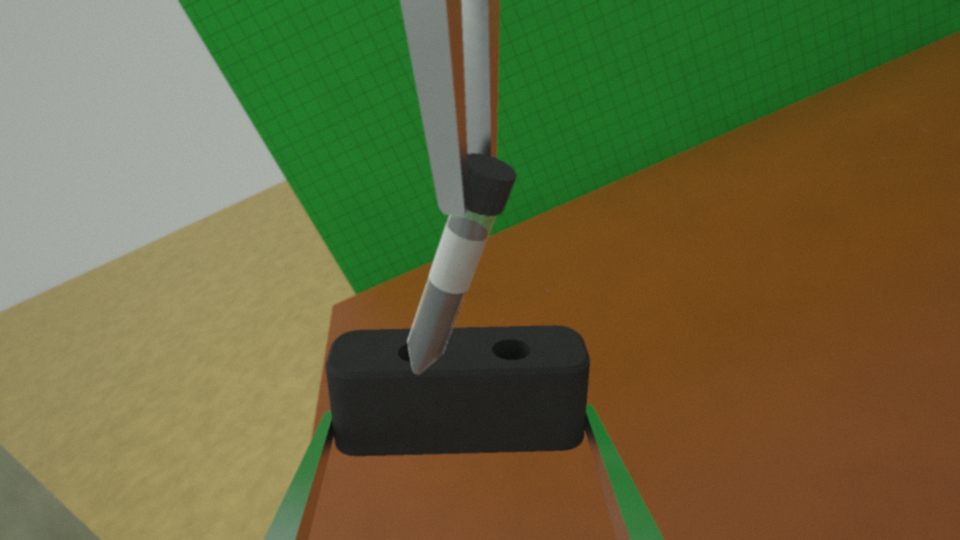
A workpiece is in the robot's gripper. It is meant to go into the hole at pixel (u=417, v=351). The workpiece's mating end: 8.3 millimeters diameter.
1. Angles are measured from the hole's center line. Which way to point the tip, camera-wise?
Toward the camera.
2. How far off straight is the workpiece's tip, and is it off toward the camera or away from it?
8.7°, away from the camera
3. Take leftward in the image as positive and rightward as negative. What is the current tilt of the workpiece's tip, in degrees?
17.3°
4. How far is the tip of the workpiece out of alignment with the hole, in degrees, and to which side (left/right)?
17.3 degrees, left
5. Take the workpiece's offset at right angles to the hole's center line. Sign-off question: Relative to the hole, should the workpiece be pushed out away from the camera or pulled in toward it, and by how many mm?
Out away from the camera, 12 mm
